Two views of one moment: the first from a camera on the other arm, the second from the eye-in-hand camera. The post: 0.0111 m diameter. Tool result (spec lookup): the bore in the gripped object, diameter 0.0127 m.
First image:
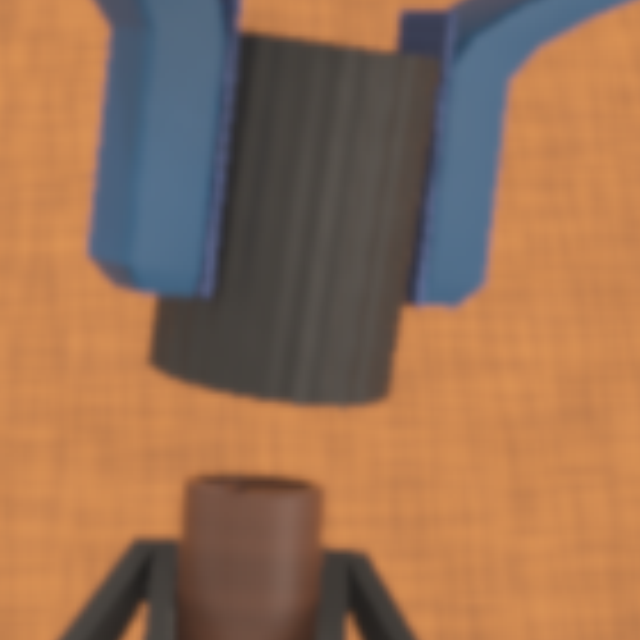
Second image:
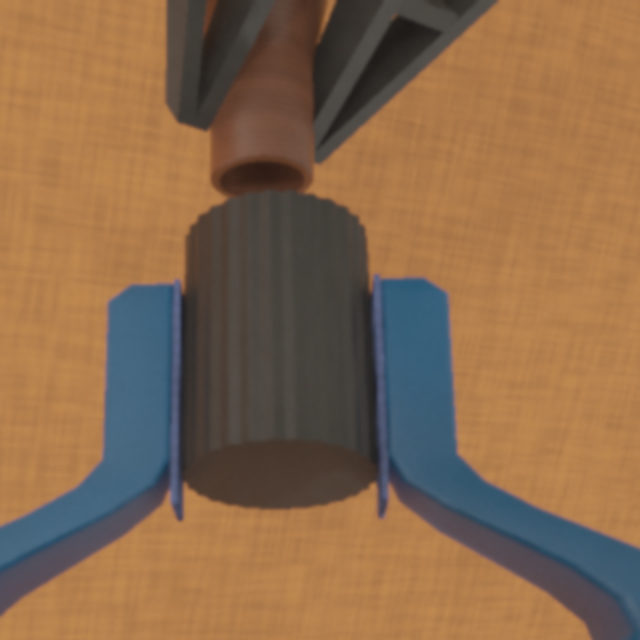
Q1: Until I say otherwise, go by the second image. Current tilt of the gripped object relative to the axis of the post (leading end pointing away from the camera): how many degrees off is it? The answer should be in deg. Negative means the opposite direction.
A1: 9

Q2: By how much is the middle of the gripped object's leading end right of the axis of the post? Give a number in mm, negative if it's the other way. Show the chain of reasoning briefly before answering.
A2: Leading end at (276, 243), post at (262, 181)
Gap along the axis ≈ 8.4 mm
Pushed straight on, it lands at (275, 167)
Its miss has a component of 13.2 px right
Scale that way ≈ 9.58 px/mm
Offset = 13.2 / 9.58 = 1.4 mm
Answer: 1.4

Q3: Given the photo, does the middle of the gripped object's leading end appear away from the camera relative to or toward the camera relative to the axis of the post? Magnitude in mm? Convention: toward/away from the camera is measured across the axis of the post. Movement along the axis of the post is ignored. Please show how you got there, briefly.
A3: The second image: leading end at (276, 243), post at (262, 181)
The first image: leading end at (268, 376), post at (254, 481)
Let g be the gap along the axis, d the offset away from the second image's camera, and s the offset to the right in the second image
s ≈ 1.4 mm
In the second image it looks 6.2 mm out along the axis: 0.9 g + 0.44 d = 6.2
In the first image it looks 0.6 mm across the axis (right is positive): -0.55 d - 0.84 s = 0.6
Solving: g = 8.5 mm, d = -3.2 mm
Answer: Toward, 3.2 mm
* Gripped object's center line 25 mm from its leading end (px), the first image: (316, 47)
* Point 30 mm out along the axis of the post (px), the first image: (277, 95)
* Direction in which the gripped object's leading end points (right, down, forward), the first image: [-0.14, 0.98, 0.11]
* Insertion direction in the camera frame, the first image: [-0.06, 1.00, -0.02]
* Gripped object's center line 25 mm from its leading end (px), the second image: (279, 472)
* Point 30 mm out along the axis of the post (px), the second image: (265, 457)
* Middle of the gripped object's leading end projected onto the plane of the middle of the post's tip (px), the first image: (261, 487)
